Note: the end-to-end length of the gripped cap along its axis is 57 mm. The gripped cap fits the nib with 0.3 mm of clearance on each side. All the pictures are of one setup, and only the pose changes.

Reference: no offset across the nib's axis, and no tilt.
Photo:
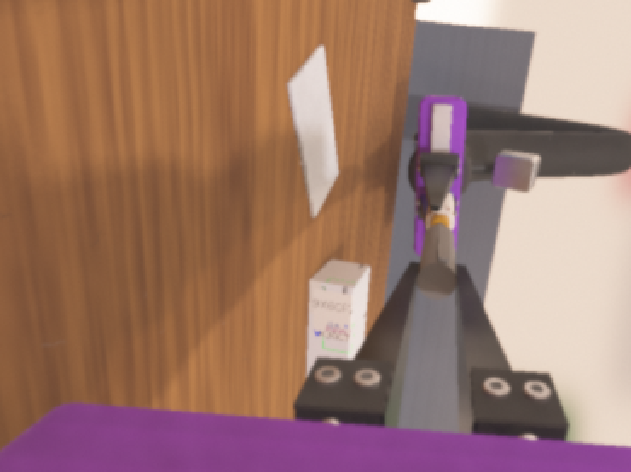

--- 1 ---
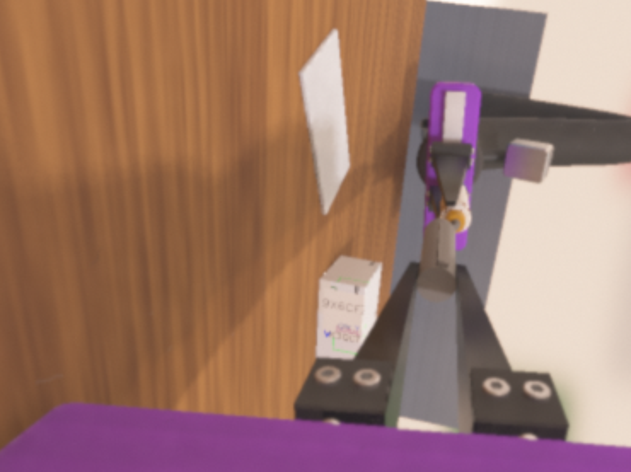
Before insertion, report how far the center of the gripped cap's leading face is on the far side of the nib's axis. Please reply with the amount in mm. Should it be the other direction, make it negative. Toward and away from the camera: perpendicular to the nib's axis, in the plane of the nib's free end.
+1

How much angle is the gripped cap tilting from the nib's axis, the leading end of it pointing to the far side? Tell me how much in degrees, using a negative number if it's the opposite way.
-3
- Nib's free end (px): [455, 227]
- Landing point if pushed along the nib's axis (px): [439, 228]

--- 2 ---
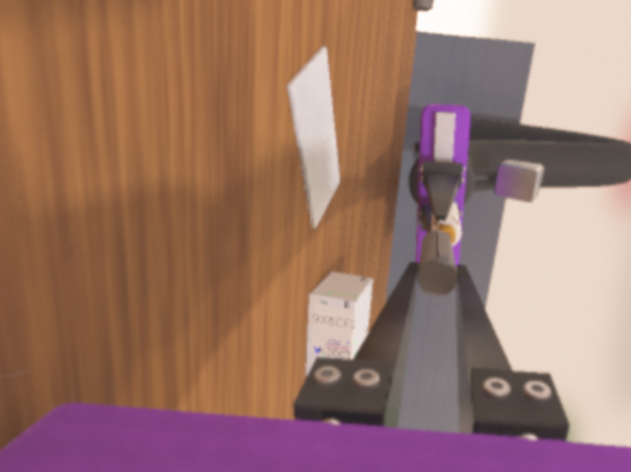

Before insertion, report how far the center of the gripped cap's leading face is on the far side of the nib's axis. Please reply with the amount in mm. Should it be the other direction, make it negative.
+1

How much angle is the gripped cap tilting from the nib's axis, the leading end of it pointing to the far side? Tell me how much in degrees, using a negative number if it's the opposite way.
+3
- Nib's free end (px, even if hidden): [446, 241]
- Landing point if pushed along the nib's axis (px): [436, 242]
